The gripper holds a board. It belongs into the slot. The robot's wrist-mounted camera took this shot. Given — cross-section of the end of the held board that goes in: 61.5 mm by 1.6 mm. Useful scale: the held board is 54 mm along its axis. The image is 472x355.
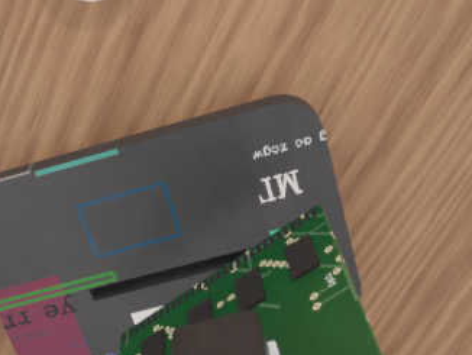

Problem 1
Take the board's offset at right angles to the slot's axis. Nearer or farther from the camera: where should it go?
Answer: farther

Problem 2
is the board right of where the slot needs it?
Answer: yes

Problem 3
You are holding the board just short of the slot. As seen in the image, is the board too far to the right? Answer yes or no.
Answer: Yes

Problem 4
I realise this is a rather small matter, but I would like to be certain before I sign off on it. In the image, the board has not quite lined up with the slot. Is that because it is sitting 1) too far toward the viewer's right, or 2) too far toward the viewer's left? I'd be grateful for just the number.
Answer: 1

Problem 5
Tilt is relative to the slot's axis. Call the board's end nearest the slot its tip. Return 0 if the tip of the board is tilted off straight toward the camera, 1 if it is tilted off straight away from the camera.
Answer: 0

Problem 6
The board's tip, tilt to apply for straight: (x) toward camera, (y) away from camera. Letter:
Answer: y

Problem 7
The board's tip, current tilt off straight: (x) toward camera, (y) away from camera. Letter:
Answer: x

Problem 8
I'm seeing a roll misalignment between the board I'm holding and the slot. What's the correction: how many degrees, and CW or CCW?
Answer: 22° CW

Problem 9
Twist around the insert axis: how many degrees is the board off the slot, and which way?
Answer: 22°, counterclockwise
